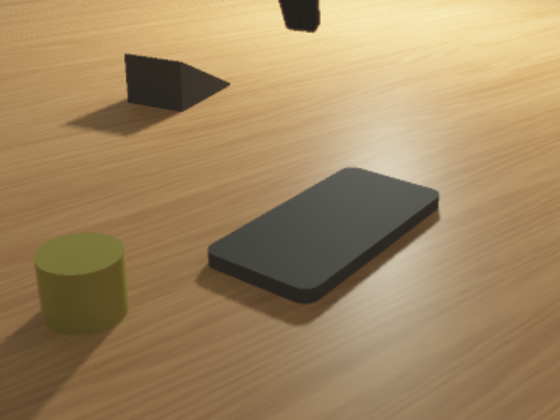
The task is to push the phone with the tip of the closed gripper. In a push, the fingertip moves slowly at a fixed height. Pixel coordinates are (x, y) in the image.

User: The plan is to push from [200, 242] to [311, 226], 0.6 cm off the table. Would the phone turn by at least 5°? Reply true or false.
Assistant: true
